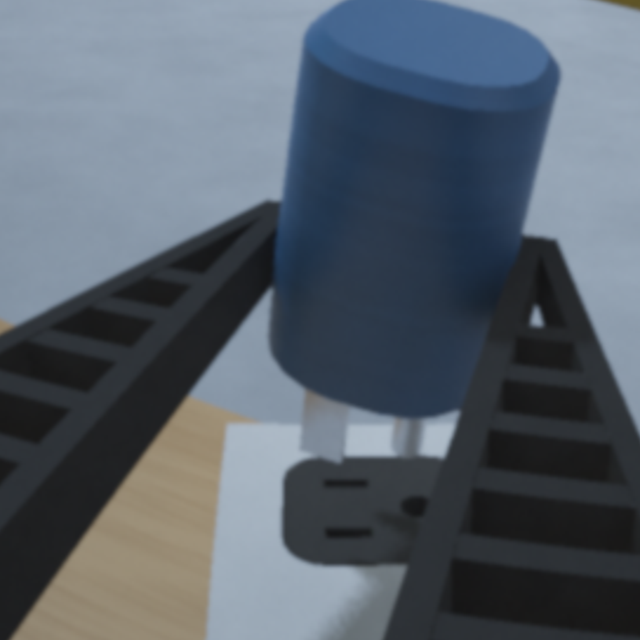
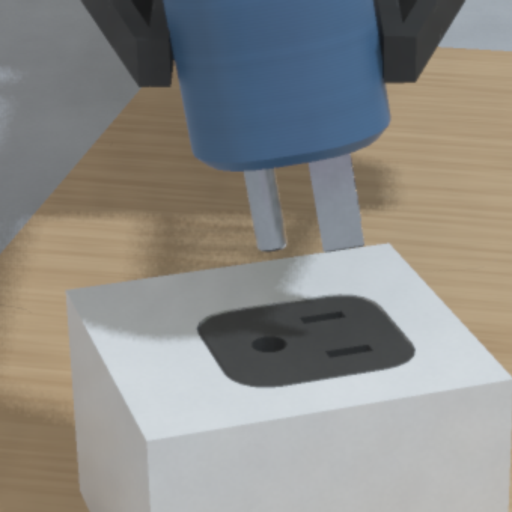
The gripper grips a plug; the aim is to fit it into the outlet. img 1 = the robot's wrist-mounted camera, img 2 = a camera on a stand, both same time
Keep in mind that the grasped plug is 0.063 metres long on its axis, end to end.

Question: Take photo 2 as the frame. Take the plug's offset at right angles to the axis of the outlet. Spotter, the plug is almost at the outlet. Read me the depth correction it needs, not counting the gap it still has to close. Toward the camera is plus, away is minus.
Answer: +3.2 mm
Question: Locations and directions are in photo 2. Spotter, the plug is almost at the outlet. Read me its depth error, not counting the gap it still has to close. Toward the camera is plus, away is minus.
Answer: -3.2 mm
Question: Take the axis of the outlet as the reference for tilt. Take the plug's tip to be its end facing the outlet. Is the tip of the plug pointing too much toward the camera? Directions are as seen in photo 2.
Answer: Yes
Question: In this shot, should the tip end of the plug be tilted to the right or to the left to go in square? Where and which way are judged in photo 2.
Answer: It should be tilted to the left.
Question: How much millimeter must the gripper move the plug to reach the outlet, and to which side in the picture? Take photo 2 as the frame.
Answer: 1.0 mm to the left
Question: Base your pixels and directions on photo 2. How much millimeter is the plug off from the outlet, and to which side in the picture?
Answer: 1.0 mm to the right
